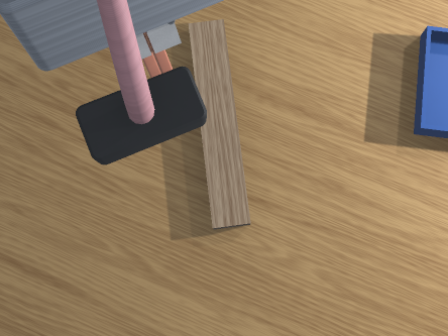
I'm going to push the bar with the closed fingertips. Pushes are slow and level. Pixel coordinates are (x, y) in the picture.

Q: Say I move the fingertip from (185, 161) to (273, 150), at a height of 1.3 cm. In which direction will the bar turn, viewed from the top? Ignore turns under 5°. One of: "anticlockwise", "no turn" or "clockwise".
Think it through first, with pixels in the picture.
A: In the picture, it goes mostly right.
The center of mass is at (218, 121).
The push's line passes below the center of mass.
Pushing right, below the center of mass, turns it counterclockwise.
Answer: anticlockwise
